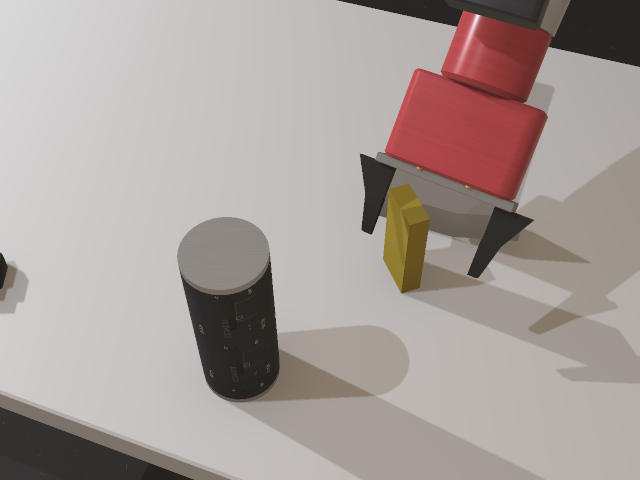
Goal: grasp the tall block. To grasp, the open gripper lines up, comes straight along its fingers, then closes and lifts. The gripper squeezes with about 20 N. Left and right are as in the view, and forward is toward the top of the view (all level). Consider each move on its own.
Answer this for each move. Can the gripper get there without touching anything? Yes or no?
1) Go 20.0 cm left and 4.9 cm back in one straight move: No
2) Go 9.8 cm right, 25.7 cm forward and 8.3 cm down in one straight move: No
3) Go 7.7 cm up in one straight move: Yes
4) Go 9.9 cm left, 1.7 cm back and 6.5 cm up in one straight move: Yes
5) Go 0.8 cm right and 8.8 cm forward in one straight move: Yes
